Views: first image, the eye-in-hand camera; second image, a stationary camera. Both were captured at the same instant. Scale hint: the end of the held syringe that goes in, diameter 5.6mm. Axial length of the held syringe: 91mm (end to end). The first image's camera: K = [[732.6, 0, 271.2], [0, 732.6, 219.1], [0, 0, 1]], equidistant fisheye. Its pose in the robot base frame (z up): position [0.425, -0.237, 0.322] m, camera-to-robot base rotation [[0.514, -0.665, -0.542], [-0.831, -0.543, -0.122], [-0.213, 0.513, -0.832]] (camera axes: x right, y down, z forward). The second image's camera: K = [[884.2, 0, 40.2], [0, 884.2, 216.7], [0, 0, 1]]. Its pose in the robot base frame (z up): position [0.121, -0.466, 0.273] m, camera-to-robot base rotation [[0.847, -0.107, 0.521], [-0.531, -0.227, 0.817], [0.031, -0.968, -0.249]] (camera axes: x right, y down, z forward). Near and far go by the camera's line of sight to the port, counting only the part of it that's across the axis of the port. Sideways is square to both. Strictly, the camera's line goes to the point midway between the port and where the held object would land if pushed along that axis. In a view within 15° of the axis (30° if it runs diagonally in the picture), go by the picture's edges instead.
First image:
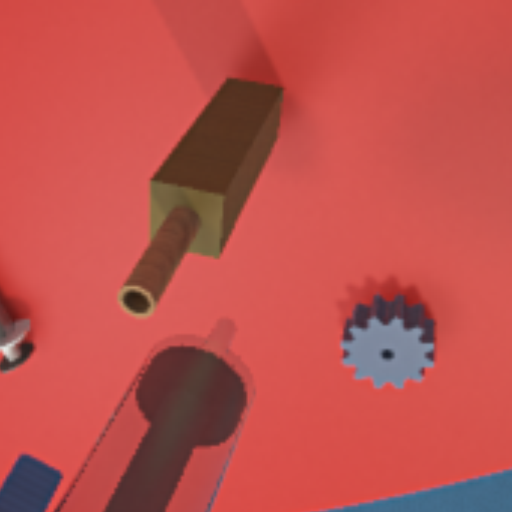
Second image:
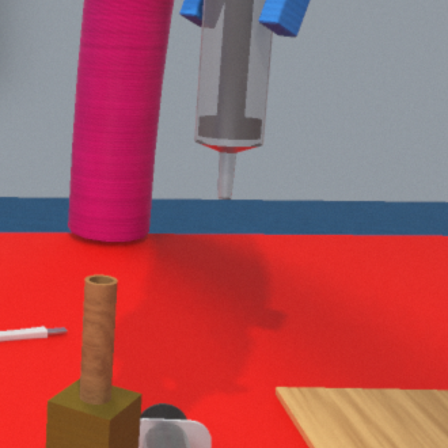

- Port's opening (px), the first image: [136, 301]
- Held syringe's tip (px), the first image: [226, 326]
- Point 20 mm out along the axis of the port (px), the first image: [107, 350]
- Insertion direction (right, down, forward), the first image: [0.21, -0.51, 0.83]
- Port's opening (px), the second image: [101, 280]
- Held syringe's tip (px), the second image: [224, 198]
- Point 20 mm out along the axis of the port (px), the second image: [104, 221]
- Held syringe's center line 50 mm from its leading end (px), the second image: [236, 42]
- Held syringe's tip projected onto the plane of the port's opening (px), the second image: [217, 279]
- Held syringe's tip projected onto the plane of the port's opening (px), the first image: [257, 252]
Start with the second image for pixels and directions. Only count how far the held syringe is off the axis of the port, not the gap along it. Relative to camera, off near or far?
Far
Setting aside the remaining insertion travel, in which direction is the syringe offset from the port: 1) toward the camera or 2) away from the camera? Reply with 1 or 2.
2
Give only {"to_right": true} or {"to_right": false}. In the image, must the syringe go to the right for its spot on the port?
{"to_right": false}
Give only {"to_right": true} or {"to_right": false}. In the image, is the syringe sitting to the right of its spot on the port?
{"to_right": true}
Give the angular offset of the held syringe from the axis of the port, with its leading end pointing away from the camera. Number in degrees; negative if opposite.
-4
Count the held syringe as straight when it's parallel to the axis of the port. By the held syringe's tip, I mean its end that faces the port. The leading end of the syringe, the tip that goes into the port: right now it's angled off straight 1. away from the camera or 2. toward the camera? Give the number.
2
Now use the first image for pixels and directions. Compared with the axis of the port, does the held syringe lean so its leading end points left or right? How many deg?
Right, 3°
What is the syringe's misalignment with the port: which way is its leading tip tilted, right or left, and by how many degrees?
Right, 3 degrees
